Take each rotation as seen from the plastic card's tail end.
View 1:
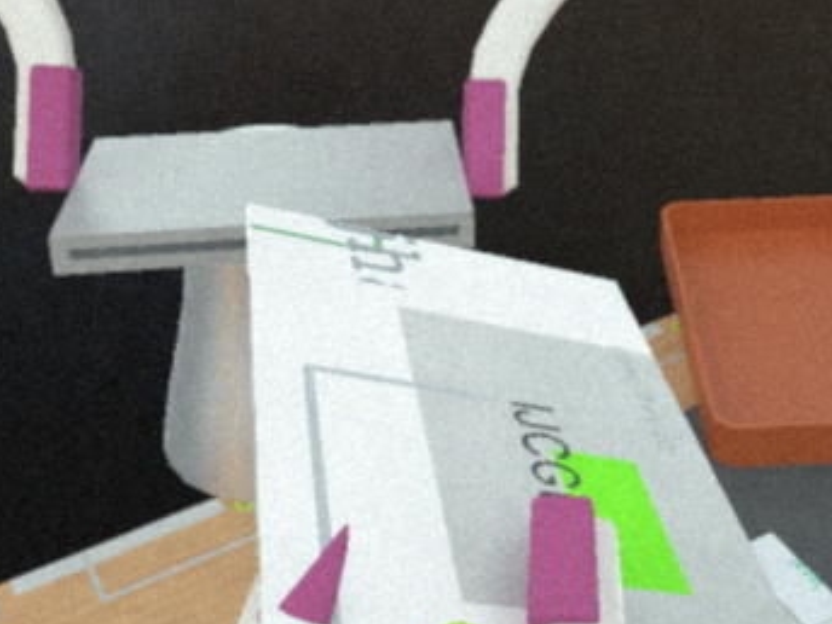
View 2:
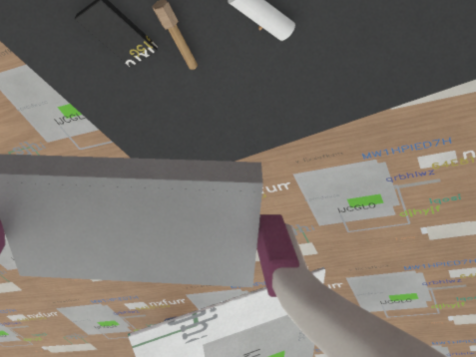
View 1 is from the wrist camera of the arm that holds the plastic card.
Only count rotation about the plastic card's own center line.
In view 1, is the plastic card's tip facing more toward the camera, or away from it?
Away
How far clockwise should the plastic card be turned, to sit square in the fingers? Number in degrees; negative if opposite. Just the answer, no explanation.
-21.2
